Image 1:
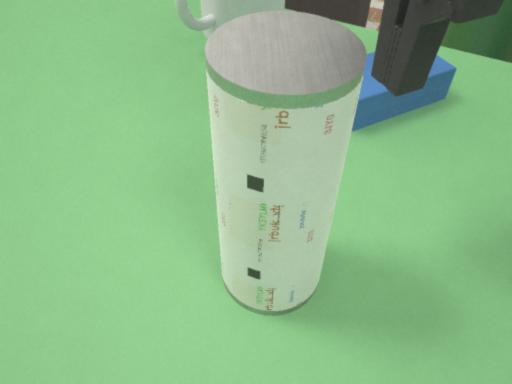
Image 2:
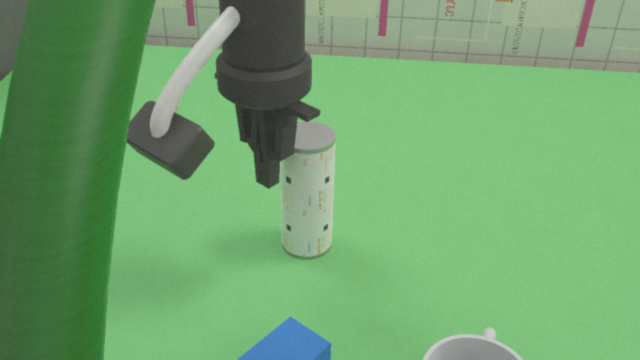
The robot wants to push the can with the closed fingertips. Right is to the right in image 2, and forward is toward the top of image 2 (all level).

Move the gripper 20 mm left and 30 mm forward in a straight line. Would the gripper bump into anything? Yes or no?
No
